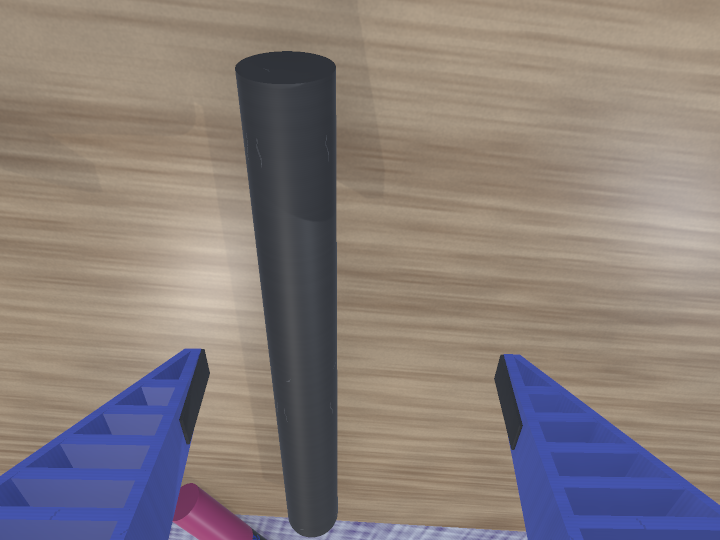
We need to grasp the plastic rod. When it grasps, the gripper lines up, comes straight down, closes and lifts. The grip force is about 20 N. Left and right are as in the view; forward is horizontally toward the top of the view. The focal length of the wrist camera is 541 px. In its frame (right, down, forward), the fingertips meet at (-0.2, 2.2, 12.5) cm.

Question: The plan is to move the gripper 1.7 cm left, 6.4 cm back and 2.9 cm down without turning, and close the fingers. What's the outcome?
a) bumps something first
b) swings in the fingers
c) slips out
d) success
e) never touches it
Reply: d

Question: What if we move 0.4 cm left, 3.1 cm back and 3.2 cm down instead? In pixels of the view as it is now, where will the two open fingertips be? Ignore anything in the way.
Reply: (234, 350) and (448, 354)

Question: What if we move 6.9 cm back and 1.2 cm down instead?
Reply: (252, 477) and (456, 480)

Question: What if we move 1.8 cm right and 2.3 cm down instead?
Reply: (297, 294) and (549, 299)
